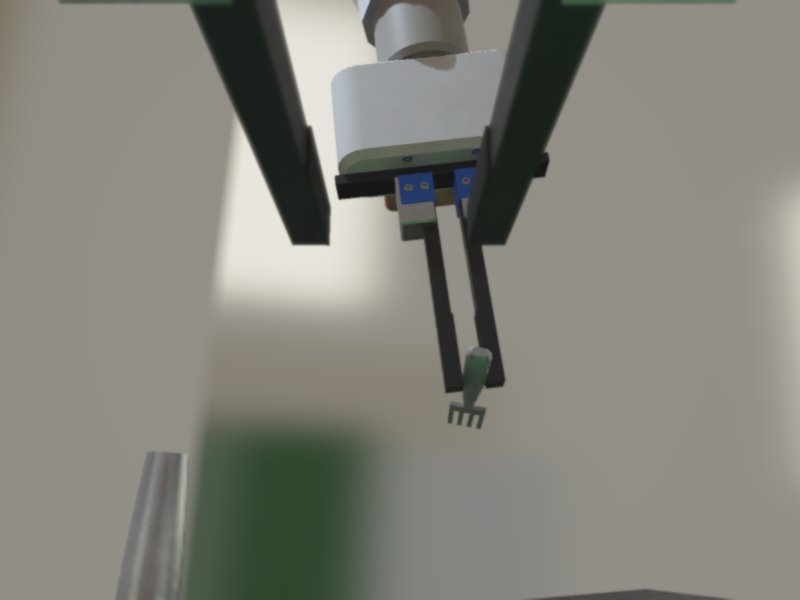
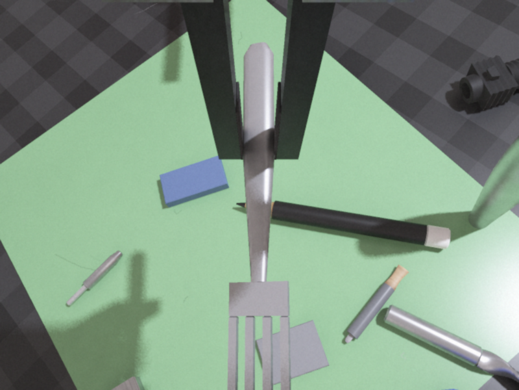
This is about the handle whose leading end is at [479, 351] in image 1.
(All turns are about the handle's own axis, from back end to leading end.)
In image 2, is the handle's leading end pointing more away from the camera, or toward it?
away
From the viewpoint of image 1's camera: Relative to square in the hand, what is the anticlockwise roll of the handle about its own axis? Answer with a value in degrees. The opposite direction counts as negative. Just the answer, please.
-17.7
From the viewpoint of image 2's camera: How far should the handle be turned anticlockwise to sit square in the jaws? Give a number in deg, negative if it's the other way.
-17.7
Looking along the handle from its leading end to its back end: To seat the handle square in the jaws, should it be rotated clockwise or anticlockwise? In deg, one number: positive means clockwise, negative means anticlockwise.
-17.7
